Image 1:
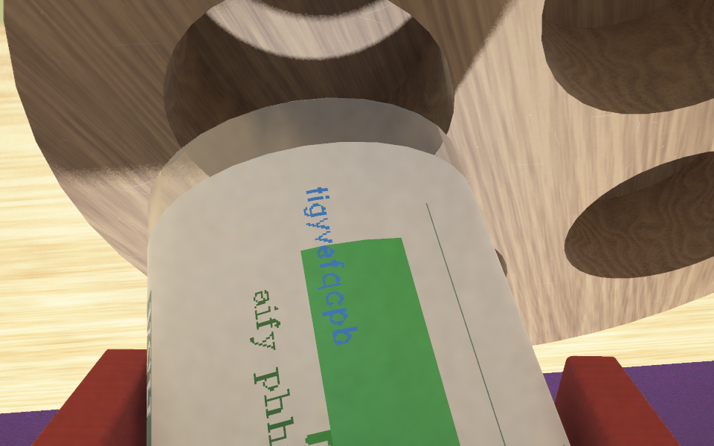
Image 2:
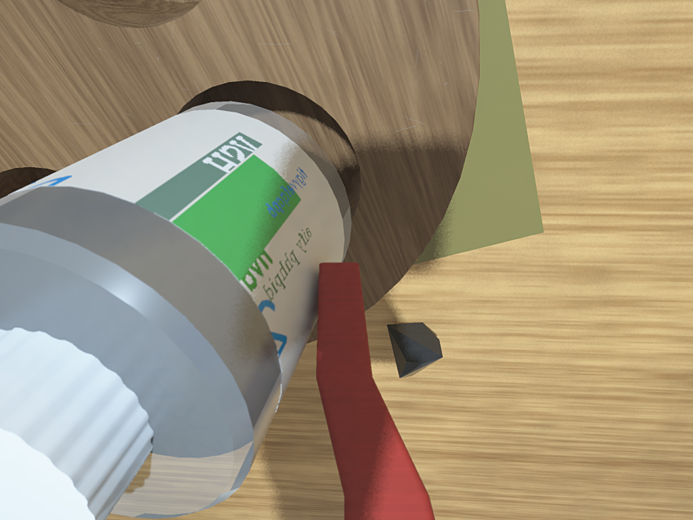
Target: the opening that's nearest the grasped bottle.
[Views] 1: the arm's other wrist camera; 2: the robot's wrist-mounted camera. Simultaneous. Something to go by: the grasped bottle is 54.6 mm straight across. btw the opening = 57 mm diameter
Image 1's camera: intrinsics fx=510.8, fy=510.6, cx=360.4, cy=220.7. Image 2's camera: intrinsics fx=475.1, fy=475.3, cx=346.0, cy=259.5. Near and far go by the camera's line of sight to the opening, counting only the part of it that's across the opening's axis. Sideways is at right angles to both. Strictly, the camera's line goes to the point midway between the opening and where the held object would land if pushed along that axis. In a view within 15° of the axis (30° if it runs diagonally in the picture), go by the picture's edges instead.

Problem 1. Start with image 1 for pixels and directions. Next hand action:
Swing the grasped bottle's back end 9° left and 6° to the near side, pivoting on its leading end. Shift the grasped bottle 2.2 mm to the near side. Then slide it straight in.
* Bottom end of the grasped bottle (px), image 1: x=310, y=199
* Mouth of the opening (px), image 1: x=312, y=119
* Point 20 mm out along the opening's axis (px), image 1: x=313, y=195
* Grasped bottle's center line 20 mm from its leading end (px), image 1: x=329, y=300
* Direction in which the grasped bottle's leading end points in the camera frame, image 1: [-0.20, -0.84, 0.50]
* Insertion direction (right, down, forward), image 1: [-0.06, -0.79, 0.61]
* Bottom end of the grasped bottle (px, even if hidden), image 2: x=248, y=210
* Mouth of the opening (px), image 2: x=262, y=181
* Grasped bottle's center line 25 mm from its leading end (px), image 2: x=201, y=259
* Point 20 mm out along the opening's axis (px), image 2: x=245, y=219
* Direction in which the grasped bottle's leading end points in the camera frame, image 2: [0.22, -0.50, 0.84]
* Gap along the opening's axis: 19.1 mm
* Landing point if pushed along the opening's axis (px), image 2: x=264, y=174
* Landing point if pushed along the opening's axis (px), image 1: x=310, y=128
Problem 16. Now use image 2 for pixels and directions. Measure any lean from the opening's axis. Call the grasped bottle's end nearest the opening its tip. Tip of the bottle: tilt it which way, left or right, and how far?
11° to the left
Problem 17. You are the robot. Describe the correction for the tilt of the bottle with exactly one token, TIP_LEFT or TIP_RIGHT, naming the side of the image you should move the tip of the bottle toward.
TIP_LEFT
